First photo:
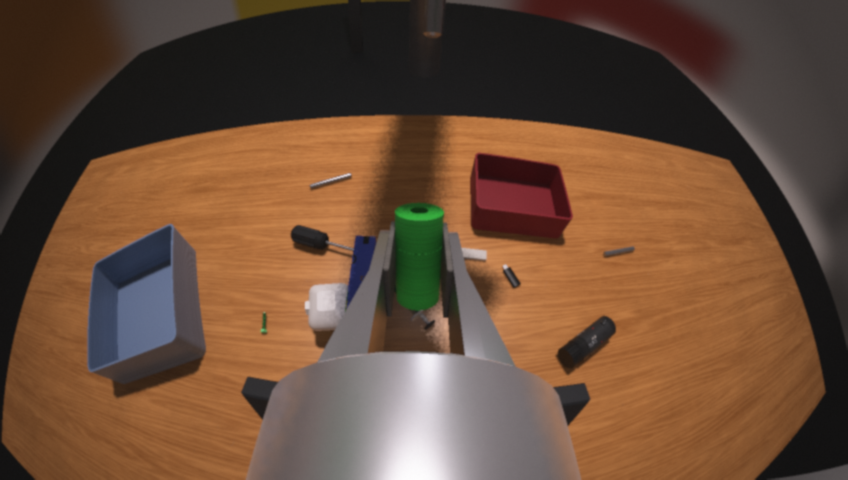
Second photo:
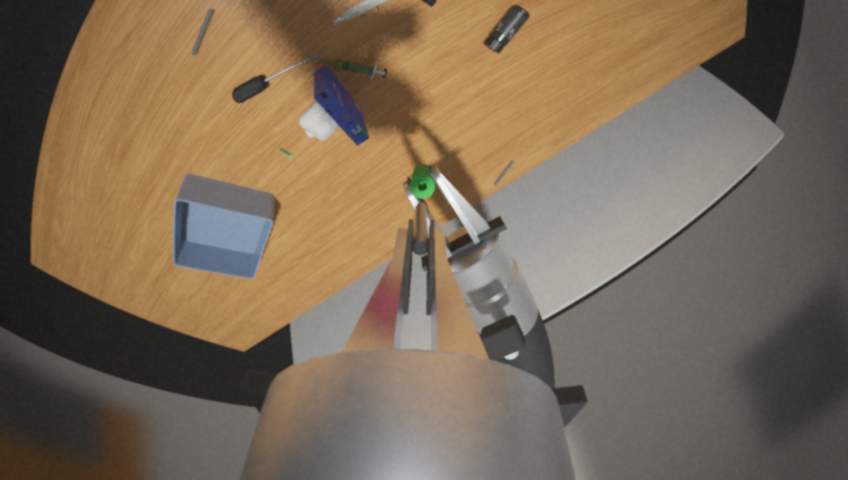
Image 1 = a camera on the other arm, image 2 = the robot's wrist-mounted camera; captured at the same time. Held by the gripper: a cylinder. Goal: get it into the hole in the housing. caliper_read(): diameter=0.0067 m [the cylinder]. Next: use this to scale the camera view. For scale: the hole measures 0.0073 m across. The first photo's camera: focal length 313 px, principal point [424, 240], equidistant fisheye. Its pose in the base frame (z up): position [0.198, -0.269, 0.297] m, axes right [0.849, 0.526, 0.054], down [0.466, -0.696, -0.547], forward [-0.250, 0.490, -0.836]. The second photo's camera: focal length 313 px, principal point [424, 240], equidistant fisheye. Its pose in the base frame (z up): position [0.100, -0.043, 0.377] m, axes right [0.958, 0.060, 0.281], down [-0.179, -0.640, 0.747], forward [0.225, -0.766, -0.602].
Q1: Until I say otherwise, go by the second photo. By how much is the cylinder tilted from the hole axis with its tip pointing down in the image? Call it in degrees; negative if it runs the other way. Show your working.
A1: Tip at [420, 207]
50 mm back along its center line: [420, 241]
If it were straight, that would be at [418, 245]
The difference has a component of 3.8 px up in the image
At about 2.14 px/mm, that's 3.8 / 2.14 = 1.8 mm
Its rear end leans asin(1.8 / 50) = 2° that way, so its tip points down in the image
Answer: 2
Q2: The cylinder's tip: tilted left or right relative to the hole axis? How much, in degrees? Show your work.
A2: Tip at [420, 207]
50 mm back along its center line: [420, 241]
If it were straight, that would be at [418, 245]
The difference has a component of 2.3 px right
At about 2.37 px/mm, that's 2.3 / 2.37 = 1.0 mm
Its rear end leans asin(1.0 / 50) = 1° that way, so its tip points left
Answer: 1 degree left
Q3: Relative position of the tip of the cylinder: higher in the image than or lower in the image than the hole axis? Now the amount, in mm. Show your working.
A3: Tip at [420, 207], hole at [422, 186]
Gap along the axis ≈ 67.5 mm
Pushed straight in, it lands at [422, 179]
Its miss has a component of 7.2 px up in the image
Scale that way ≈ 1.24 px/mm
Offset = 7.2 / 1.24 = 5.8 mm
Answer: 5.8 mm higher
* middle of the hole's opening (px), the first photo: [419, 210]
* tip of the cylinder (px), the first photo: [432, 36]
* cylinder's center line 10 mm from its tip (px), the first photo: [433, 12]
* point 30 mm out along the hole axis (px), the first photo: [421, 133]
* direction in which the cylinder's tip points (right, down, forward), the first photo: [-0.06, 0.91, 0.41]
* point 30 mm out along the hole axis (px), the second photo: [421, 197]
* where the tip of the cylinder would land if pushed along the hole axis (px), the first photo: [427, 206]
